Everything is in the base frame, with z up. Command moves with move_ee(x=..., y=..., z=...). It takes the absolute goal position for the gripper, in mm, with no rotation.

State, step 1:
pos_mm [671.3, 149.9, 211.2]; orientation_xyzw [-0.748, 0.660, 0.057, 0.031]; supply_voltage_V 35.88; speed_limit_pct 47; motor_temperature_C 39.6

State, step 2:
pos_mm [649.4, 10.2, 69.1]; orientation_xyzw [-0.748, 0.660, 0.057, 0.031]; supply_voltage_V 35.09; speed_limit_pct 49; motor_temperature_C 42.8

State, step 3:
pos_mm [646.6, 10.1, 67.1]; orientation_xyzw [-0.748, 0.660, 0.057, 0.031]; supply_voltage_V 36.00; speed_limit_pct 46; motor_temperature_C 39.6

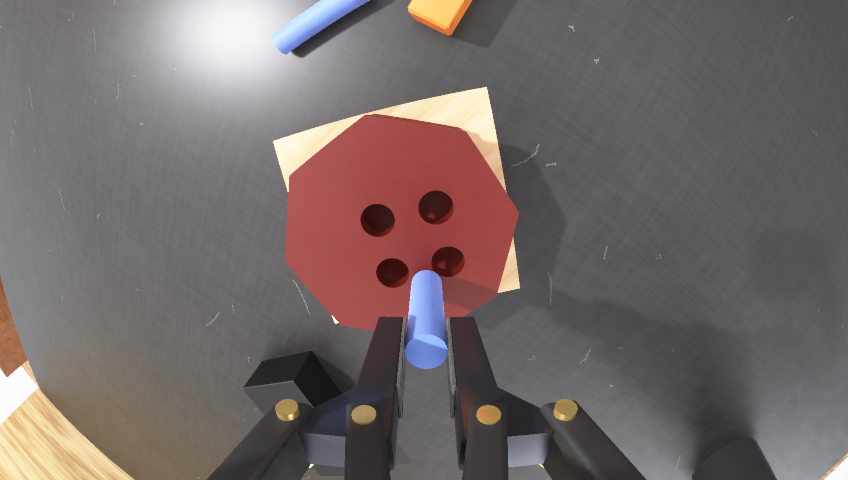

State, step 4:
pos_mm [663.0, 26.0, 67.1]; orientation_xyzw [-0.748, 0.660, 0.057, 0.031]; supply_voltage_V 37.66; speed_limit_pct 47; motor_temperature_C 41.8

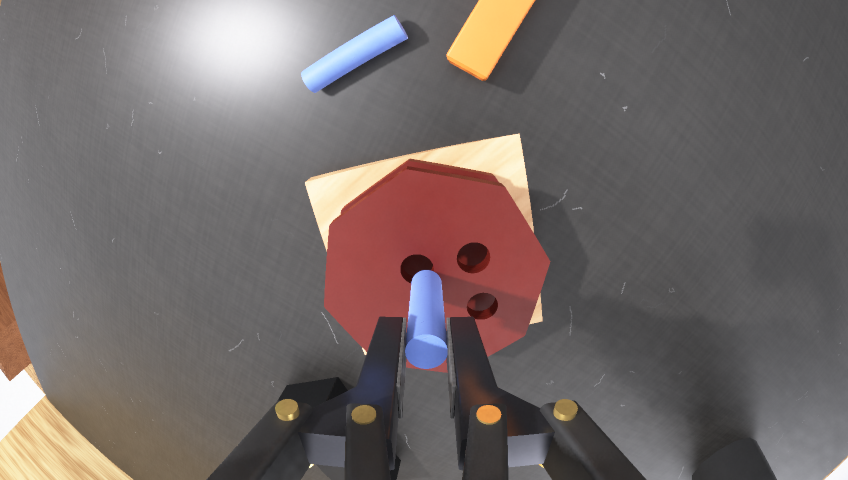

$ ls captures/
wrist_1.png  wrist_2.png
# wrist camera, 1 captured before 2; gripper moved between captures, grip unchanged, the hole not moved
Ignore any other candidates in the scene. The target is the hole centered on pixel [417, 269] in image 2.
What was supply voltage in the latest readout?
37.66 V

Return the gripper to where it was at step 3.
move_ee(x=646.6, y=10.1, z=67.1)

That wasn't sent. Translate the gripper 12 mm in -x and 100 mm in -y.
move_ee(x=651.0, y=-74.0, z=67.1)
